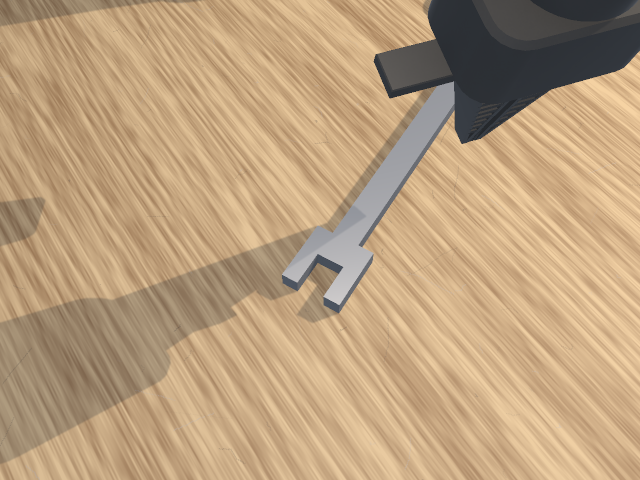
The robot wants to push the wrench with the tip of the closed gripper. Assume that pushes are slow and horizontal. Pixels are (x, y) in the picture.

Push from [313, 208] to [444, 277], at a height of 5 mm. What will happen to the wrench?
It slides, and turns counterclockwise by about 35° (seen from above).
